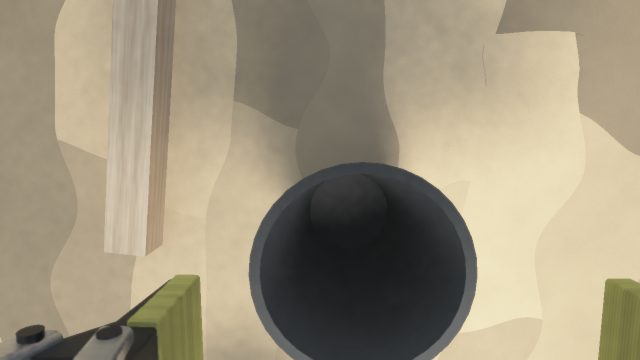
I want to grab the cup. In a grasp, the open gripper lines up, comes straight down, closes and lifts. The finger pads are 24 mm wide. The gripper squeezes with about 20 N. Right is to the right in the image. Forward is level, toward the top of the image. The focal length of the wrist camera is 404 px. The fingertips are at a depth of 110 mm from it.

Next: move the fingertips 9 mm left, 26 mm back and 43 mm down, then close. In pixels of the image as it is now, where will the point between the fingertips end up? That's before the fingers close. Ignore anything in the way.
[356, 333]

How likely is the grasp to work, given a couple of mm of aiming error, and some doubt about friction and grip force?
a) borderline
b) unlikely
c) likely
a

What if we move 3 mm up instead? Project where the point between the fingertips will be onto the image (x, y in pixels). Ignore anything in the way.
[400, 329]

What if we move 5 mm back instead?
[398, 338]

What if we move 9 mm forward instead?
[399, 293]
